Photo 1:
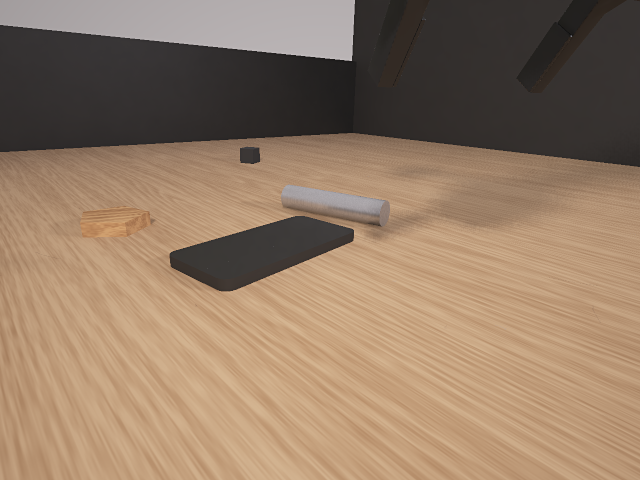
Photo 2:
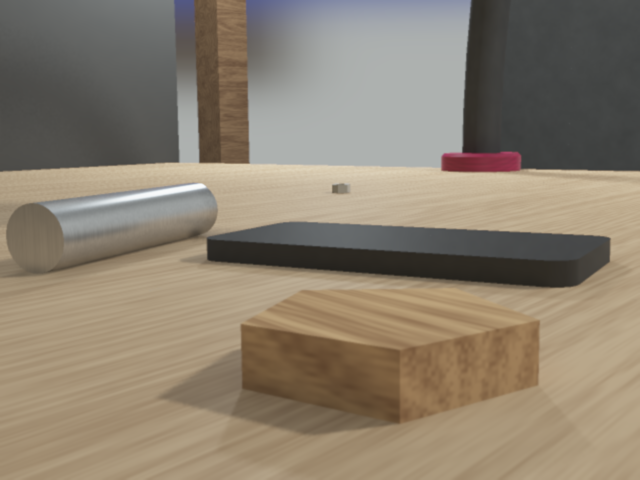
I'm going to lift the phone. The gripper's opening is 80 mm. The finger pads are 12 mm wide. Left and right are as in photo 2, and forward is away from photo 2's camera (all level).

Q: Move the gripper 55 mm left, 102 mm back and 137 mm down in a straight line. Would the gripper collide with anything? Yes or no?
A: Yes
